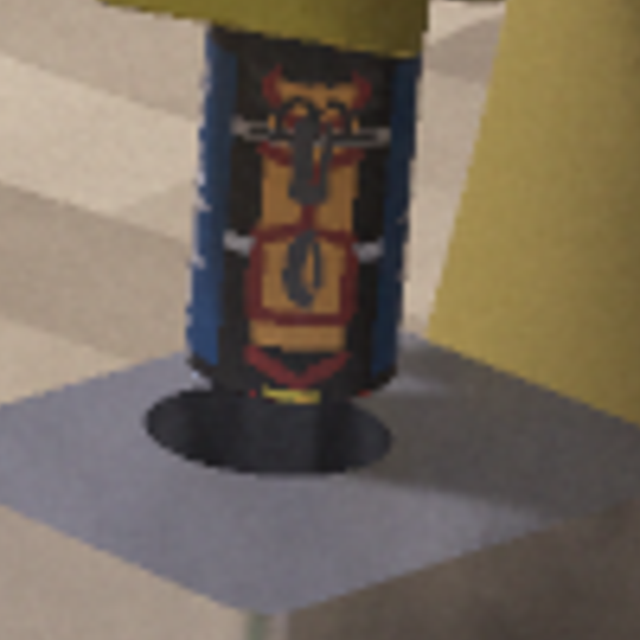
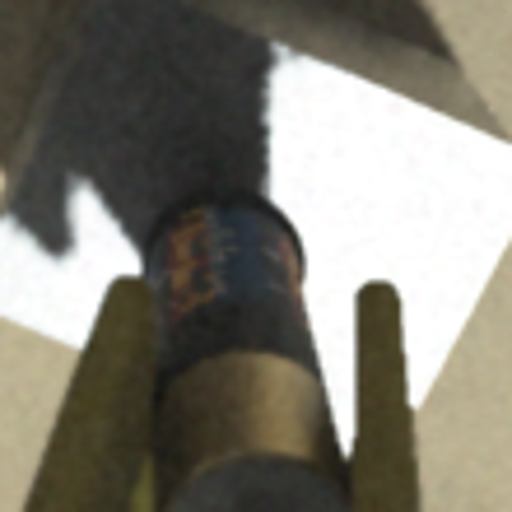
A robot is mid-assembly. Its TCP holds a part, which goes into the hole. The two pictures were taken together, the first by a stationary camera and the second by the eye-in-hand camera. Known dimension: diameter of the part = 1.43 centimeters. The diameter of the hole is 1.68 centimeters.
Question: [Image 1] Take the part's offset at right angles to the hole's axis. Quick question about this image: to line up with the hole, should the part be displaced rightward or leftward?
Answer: It should be displaced leftward.
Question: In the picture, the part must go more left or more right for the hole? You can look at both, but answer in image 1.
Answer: More left
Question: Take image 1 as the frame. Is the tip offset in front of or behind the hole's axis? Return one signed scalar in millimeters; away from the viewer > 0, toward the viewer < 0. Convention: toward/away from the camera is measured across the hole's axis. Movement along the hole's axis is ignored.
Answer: -0.2
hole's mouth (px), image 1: [267, 430]
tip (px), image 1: [290, 366]
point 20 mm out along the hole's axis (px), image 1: [288, 152]
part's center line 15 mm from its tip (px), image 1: [305, 157]
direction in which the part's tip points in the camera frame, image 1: [-0.02, 0.95, 0.31]
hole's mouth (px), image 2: [223, 267]
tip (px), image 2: [224, 274]
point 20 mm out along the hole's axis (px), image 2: [233, 350]
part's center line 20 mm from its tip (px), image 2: [235, 361]
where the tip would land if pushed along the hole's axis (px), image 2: [222, 256]
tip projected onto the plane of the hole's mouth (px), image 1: [285, 432]
